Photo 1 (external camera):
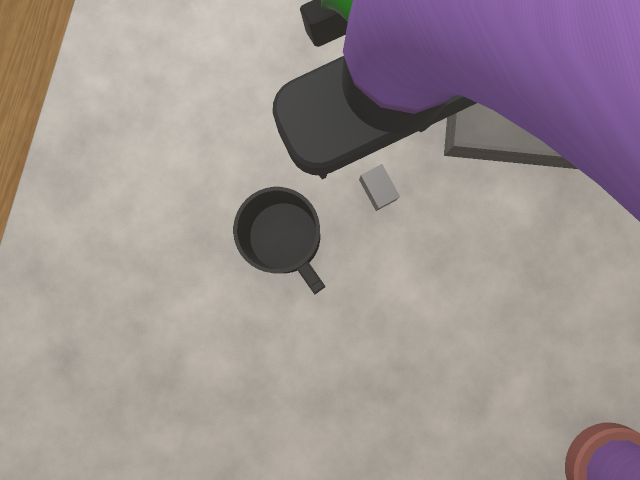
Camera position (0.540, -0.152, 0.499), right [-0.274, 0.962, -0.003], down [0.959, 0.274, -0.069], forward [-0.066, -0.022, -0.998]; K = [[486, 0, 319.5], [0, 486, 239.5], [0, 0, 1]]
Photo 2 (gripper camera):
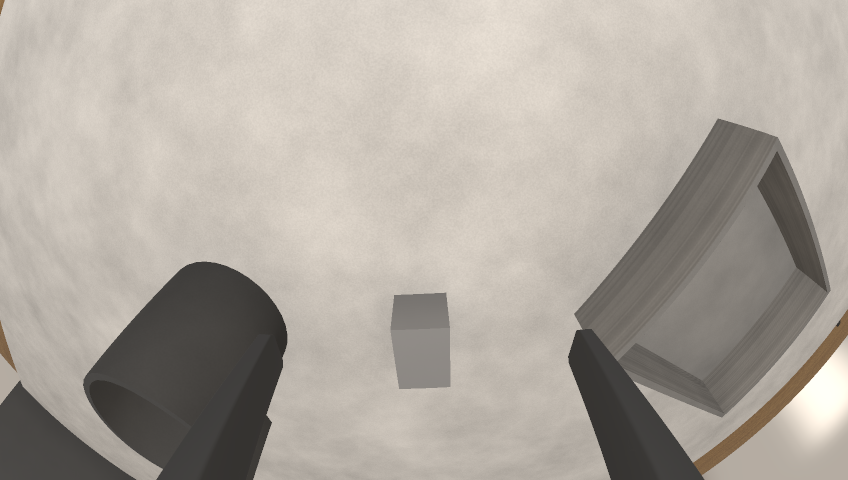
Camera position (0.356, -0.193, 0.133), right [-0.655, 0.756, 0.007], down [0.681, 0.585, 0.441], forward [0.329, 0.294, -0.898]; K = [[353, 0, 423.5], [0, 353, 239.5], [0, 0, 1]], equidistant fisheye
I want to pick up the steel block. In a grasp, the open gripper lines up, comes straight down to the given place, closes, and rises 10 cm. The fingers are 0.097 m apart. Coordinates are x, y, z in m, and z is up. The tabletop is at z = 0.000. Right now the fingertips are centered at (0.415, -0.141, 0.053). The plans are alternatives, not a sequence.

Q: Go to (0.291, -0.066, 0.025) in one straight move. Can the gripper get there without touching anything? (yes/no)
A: no

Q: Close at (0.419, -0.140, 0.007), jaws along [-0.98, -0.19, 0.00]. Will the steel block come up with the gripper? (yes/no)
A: no

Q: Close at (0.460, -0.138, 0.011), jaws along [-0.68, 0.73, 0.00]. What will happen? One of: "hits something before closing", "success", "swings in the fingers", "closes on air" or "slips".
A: hits something before closing

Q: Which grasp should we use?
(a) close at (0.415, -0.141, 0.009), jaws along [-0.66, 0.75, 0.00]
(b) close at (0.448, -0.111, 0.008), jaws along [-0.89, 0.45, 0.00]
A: (b)

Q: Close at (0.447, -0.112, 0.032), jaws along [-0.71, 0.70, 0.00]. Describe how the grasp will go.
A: The fingers miss it, and close on air.

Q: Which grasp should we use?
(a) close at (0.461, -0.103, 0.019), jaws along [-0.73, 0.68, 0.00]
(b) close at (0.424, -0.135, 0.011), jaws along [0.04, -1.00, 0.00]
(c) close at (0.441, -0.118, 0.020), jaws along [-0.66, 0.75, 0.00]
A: (c)

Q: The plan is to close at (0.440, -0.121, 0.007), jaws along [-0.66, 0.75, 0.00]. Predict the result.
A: It's held firmly, and lifts cleanly.

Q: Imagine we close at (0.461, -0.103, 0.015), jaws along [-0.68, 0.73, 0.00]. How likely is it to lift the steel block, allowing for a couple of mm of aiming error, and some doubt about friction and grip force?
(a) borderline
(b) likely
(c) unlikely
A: a

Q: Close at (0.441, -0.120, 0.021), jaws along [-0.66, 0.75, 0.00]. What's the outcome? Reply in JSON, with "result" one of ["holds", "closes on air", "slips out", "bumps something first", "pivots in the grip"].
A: {"result": "holds"}

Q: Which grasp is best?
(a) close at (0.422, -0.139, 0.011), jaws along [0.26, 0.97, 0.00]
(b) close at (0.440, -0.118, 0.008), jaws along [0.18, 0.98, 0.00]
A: (b)
